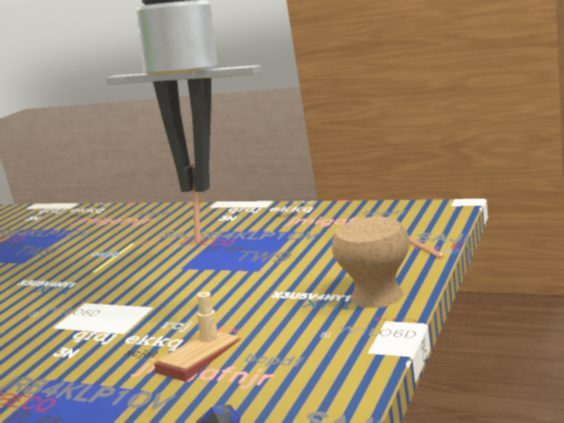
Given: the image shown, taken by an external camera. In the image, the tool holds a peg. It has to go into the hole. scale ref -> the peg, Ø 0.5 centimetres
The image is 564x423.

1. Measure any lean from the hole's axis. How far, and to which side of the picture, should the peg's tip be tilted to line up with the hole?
5° to the right
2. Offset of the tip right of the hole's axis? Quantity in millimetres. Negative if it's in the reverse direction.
0.1
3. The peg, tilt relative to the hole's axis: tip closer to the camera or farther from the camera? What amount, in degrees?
closer, 10 deg
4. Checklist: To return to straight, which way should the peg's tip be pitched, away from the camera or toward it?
The tip should be pitched 10° away from the camera.
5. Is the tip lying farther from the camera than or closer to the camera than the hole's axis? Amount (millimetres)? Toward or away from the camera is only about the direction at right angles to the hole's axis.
Can't tell exactly from this view: somewhere between 5.0 mm closer and 6.0 mm farther. A closer look or another angle would help.
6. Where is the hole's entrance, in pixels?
(203, 294)
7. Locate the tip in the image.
(197, 242)
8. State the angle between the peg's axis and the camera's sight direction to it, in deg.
84 deg
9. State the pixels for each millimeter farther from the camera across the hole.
0.4
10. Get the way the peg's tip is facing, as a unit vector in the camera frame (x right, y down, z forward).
[0.03, 1.00, 0.06]
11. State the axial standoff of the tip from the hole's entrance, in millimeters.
45.4 mm
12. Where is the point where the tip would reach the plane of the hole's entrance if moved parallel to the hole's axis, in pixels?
(203, 294)
